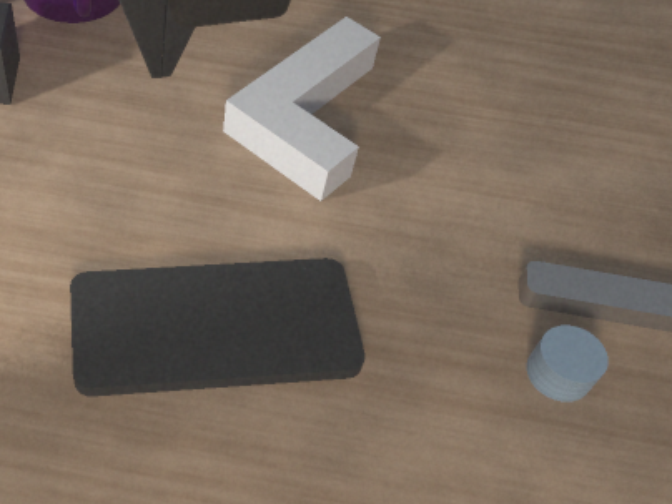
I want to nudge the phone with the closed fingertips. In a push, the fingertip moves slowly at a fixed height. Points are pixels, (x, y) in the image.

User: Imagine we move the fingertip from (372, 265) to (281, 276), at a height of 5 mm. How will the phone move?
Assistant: It slides, and turns counterclockwise by about 5° (seen from above).
